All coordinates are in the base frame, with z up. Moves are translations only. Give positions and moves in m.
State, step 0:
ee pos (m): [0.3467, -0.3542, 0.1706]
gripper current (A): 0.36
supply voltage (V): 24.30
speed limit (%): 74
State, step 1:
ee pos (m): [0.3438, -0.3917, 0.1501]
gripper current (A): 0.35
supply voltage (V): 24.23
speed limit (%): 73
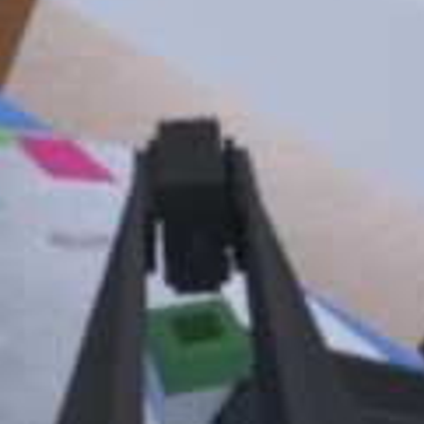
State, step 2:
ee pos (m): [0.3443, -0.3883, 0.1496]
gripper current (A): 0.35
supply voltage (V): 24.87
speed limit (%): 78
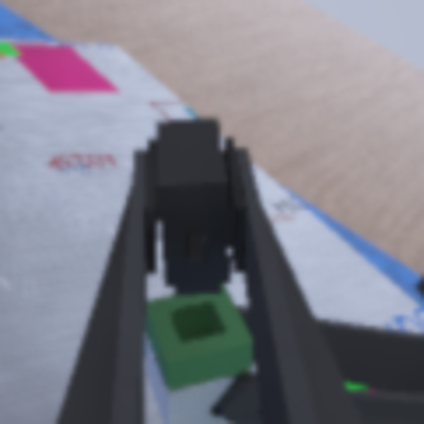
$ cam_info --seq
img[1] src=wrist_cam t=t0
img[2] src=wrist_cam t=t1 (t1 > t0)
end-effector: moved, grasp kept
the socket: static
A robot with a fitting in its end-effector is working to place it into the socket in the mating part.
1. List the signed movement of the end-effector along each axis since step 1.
[0.0005, 0.0034, -0.0005]
